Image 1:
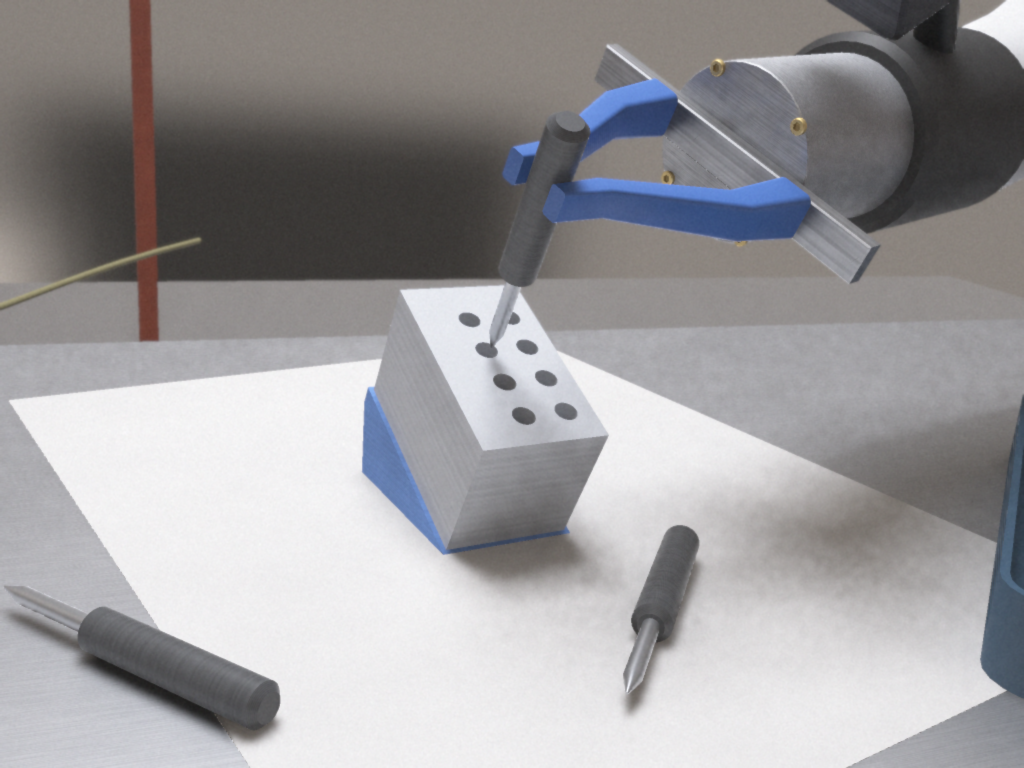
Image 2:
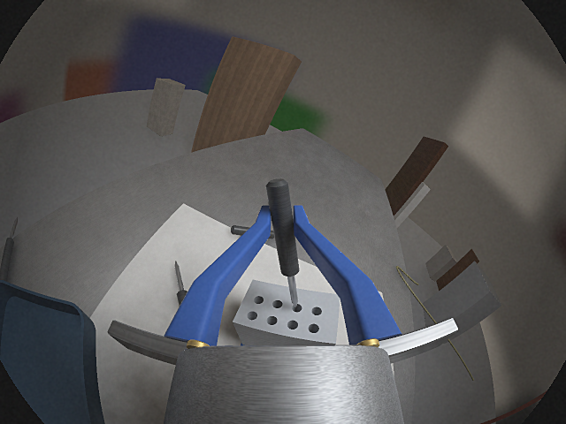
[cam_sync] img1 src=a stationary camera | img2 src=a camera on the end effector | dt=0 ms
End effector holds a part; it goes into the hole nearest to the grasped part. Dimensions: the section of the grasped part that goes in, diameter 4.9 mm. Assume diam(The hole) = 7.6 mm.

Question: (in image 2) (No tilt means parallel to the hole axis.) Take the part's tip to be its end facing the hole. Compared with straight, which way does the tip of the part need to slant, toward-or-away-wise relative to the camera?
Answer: Away from the camera

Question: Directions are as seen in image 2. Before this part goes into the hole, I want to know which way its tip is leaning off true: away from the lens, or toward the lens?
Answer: Toward the lens

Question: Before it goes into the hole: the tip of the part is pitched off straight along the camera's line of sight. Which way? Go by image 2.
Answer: Toward the lens

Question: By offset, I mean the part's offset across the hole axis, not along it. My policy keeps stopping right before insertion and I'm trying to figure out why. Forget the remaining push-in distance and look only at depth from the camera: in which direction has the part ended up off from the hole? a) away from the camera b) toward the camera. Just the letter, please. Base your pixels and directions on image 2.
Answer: b

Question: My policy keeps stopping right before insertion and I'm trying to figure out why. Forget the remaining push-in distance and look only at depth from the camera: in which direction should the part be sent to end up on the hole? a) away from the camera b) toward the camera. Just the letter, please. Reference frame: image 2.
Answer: a

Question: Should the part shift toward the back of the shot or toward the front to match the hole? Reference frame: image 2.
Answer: Toward the back

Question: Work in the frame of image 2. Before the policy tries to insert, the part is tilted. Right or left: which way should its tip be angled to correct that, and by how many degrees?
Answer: Left, 9 degrees

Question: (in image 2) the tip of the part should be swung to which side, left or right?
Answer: left

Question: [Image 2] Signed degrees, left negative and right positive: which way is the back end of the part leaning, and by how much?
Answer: -9°

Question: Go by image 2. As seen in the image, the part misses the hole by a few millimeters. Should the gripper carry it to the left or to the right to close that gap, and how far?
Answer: To the right, 0.8 mm
